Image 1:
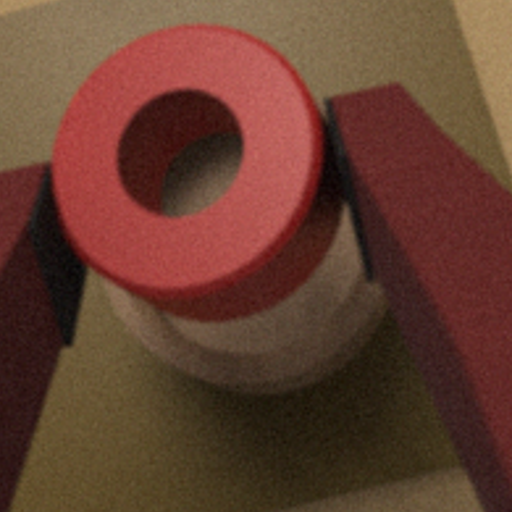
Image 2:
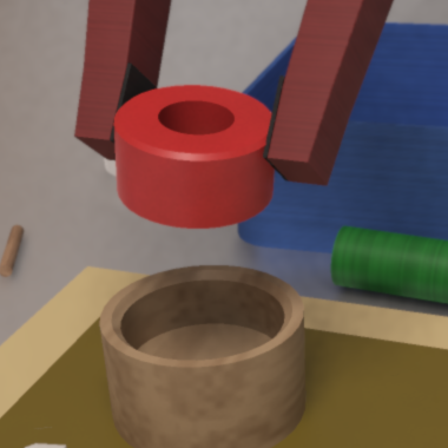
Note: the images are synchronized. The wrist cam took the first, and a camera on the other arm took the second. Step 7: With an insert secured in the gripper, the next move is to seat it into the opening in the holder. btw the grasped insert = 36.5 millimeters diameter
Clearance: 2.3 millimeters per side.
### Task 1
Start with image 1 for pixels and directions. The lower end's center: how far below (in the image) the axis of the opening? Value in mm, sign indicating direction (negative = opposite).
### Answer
1.5

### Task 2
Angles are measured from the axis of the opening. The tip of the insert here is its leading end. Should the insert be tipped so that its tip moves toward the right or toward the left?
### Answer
Its tip should move toward the left.

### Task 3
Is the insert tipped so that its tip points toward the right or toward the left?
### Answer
Its tip points toward the right.

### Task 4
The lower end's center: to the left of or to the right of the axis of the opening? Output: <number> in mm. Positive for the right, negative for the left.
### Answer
0.3

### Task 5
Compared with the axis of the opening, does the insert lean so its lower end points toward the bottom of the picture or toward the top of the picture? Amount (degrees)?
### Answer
3° down

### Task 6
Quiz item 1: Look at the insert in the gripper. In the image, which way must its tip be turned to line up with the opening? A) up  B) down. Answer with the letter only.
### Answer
A

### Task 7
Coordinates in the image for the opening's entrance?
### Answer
[243, 225]

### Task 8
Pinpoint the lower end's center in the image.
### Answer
[218, 190]

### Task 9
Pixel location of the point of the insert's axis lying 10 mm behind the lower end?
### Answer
[197, 169]

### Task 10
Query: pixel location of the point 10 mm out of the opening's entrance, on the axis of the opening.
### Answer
[236, 212]

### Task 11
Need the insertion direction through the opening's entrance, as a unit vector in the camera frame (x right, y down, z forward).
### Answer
[0.14, 0.38, 0.91]

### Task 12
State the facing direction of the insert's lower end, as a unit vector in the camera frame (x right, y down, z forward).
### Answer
[0.28, 0.42, 0.86]

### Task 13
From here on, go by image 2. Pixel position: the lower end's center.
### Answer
[195, 187]

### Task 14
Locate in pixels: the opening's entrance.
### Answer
[202, 311]

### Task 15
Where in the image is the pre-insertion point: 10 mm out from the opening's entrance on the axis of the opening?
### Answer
[199, 276]

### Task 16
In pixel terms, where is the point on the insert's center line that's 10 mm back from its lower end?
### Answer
[196, 148]

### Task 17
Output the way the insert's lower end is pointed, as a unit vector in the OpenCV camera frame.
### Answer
[-0.06, 0.80, 0.60]

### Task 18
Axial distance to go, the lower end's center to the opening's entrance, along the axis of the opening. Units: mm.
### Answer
32.8 mm

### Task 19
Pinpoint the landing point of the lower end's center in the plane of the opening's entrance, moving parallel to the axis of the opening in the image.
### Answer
[204, 308]

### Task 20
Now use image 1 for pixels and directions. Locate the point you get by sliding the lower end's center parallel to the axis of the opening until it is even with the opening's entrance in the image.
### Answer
[245, 234]
